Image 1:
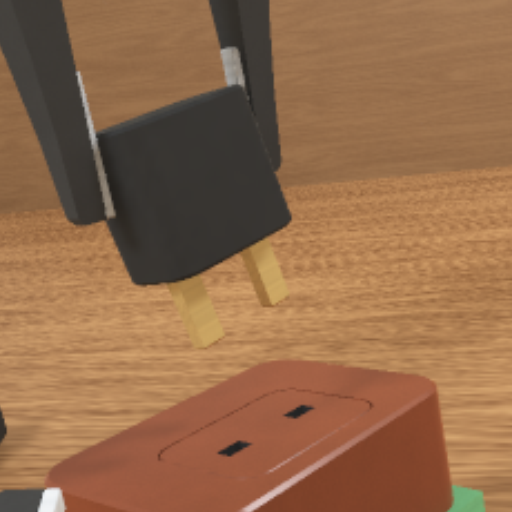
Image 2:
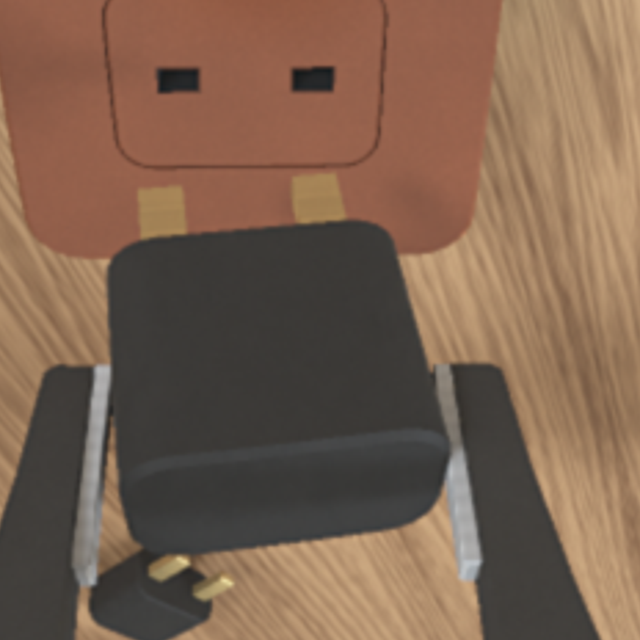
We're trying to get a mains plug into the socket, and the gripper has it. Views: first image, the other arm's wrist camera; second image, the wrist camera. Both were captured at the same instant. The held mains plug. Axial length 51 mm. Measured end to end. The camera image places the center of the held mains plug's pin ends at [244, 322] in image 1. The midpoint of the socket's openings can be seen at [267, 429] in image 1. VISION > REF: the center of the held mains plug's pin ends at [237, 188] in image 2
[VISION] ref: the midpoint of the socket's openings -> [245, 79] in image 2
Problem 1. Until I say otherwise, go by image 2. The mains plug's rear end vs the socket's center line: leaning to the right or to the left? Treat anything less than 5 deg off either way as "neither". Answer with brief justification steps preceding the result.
Tip at [237, 188]
50 mm back along its center line: [286, 494]
If it were straight, that would be at [229, 472]
The difference has a component of 59.1 px to the right
At about 8.89 px/mm, that's 59.1 / 8.89 = 6.6 mm
Its rear end leans asin(6.6 / 50) = 8° that way, so its tip points to the left
So: right

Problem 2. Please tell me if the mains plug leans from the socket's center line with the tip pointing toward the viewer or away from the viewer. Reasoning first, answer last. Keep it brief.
Tip at [237, 188]
50 mm back along its center line: [286, 494]
If it were straight, that would be at [229, 472]
The difference has a component of 26.4 px away from the viewer
At about 5.17 px/mm, that's 26.4 / 5.17 = 5.1 mm
Its rear end leans asin(5.1 / 50) = 6° that way, so its tip points toward the viewer
So: toward

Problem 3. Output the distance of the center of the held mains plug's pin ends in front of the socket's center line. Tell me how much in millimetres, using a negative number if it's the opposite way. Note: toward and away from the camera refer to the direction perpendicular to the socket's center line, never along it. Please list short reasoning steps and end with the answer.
Image 2: tip at [237, 188], socket at [245, 79]
Image 1: tip at [244, 322], socket at [267, 429]
Let g be the gap along the axis, d the offset away from image 2's camera, and s the offset to the right in image 2
s ≈ -0.5 mm
In image 2 it looks 15.6 mm out along the axis: 0.54 g + 0.84 d = 15.6
In image 1 it looks 25.7 mm out along the axis: 0.93 g + 0.3 d - 0.22 s = 25.7
Solving: g = 27.2 mm, d = 1.1 mm
So: -1.1
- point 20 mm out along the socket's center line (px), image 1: [251, 352]
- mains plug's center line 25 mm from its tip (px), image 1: [204, 223]
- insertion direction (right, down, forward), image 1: [0.14, 0.94, 0.31]
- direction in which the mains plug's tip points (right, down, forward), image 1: [0.30, 0.89, 0.34]
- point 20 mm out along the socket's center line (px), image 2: [242, 153]
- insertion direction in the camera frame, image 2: [-0.09, -0.63, 0.77]
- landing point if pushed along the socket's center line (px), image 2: [241, 84]
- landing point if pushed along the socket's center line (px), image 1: [267, 427]
